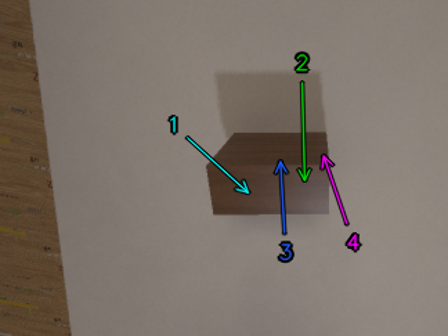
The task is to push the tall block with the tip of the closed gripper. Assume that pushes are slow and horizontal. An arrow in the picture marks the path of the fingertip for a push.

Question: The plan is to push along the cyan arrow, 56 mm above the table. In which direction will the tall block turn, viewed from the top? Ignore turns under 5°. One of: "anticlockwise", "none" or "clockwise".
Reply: anticlockwise
